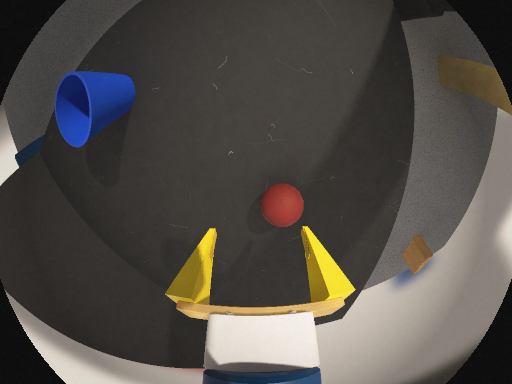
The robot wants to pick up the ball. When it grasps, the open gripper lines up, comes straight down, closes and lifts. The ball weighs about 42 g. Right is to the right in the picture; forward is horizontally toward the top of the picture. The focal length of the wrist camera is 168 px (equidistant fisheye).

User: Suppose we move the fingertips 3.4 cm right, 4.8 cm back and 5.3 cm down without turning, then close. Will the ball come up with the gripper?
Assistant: No.
